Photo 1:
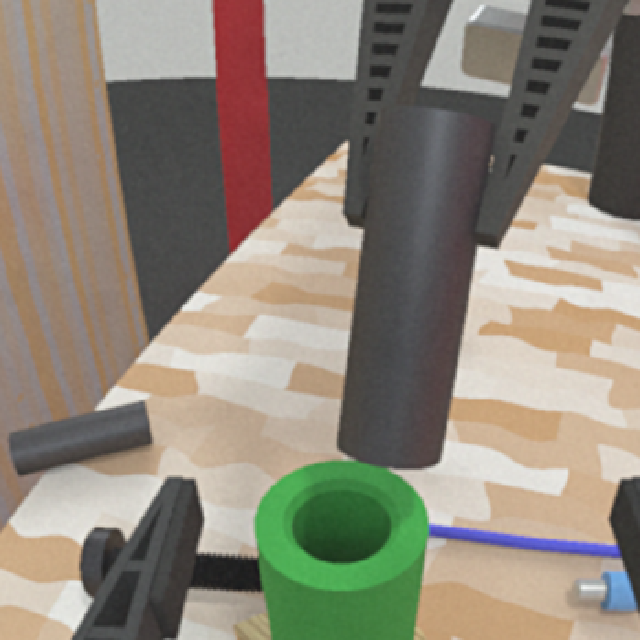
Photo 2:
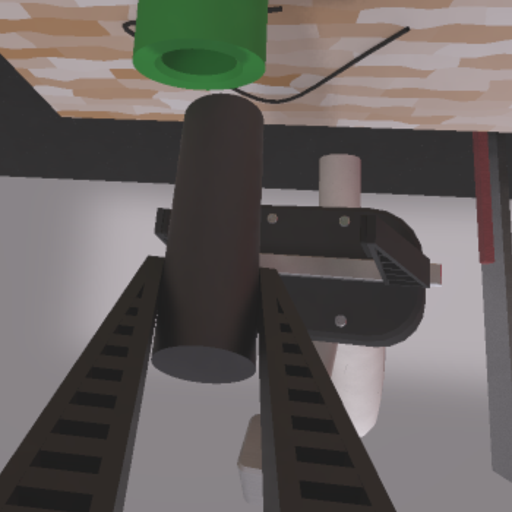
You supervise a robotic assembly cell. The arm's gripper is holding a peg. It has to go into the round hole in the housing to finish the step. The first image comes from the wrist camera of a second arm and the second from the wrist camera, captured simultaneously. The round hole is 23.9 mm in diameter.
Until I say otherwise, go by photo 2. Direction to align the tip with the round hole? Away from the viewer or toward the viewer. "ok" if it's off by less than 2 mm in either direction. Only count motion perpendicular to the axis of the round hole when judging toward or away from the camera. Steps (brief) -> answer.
Photo 2: tip at x=223, y=120, round hole at x=198, y=67
Photo 1: tip at x=389, y=450, round hole at x=341, y=519
Let g be the gap along the axis, d the offset away from photo 2's camera, and s the offset to the right in photo 2
s ≈ 8.6 mm
In photo 2 it looks 15.2 mm out along the axis: 0.93 g + 0.38 d - 0.01 s = 15.2
In photo 1 it looks 15.3 mm out along the axis: 0.67 g - 0.69 d - 0.28 s = 15.3
Solving: g = 19.3 mm, d = -6.9 mm
Answer: Away

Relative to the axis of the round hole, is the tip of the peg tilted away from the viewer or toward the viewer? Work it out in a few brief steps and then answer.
If it were straight, the peg would be seen about 73° from end-on
It's seen about 49° from end-on
Its back end leans 73 - 49 = 24° toward the viewer, so its tip points away from the viewer
Answer: Away

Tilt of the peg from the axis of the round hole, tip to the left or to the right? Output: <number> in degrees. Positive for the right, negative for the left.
2
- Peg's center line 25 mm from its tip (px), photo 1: x=405, y=340
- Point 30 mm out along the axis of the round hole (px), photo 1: x=341, y=422
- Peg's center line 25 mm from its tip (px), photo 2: x=217, y=190
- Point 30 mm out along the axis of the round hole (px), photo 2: x=192, y=159
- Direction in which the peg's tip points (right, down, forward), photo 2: [0.10, -0.78, 0.62]
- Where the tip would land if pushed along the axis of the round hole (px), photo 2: x=227, y=59
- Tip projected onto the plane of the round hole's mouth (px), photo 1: x=385, y=509

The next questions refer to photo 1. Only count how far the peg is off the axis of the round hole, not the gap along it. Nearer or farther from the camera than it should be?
farther

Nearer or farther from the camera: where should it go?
nearer

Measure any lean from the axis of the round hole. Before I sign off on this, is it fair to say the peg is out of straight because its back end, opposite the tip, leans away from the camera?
Yes
